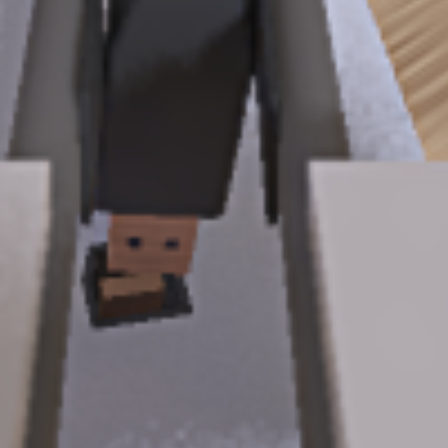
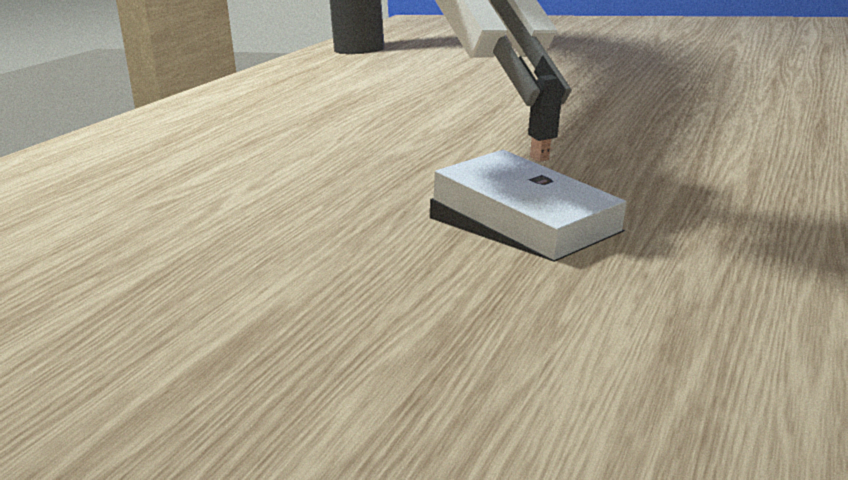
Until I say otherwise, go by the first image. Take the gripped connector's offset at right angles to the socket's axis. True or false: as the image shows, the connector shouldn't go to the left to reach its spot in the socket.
False
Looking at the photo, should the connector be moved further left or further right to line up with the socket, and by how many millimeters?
Further left, 1.0 mm
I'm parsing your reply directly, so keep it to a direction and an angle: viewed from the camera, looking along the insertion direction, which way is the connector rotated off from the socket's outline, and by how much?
clockwise 12.9°
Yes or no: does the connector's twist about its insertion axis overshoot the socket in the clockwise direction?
Yes
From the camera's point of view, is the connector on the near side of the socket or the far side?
The near side.
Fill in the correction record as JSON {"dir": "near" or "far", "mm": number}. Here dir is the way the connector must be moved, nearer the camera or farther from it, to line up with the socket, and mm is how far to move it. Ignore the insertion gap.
{"dir": "far", "mm": 2.2}
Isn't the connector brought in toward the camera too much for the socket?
Yes
